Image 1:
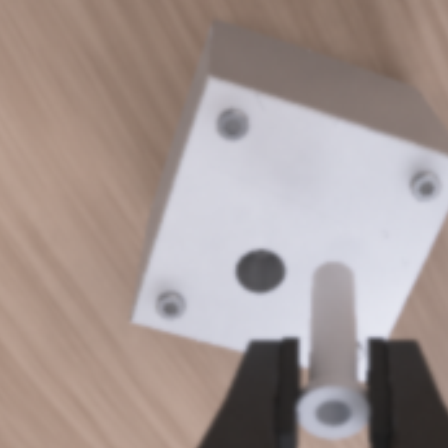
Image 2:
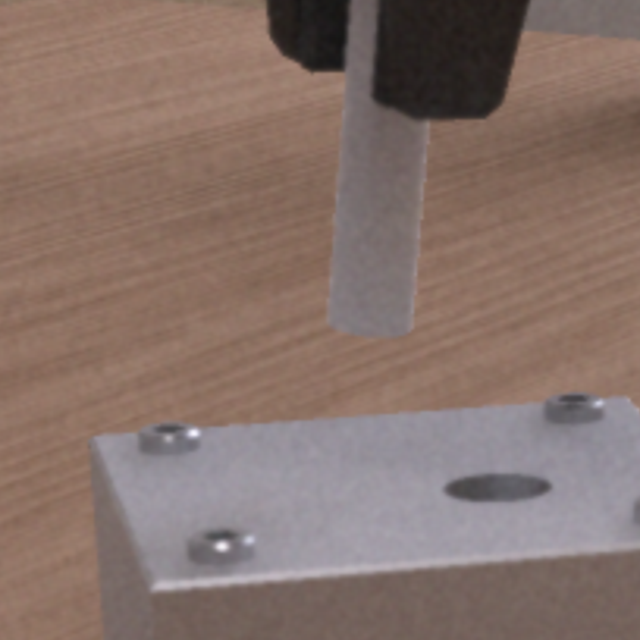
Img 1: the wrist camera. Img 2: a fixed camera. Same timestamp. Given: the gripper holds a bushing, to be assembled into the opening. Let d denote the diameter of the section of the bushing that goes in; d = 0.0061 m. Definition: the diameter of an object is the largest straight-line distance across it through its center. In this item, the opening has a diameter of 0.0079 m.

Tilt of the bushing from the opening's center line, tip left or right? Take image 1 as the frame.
right
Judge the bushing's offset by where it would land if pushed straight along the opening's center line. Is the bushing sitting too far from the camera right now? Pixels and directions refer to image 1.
No
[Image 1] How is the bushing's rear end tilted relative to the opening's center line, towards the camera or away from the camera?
away
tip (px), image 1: [333, 279]
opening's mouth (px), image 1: [260, 271]
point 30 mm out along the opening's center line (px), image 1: [270, 390]
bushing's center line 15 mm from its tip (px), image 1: [333, 346]
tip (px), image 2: [369, 324]
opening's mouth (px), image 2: [497, 487]
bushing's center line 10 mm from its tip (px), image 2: [380, 190]
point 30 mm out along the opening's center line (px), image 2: [480, 70]
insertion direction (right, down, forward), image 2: [0.00, 0.94, 0.35]
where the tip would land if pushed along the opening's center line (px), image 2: [377, 468]
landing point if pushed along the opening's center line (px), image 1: [325, 244]
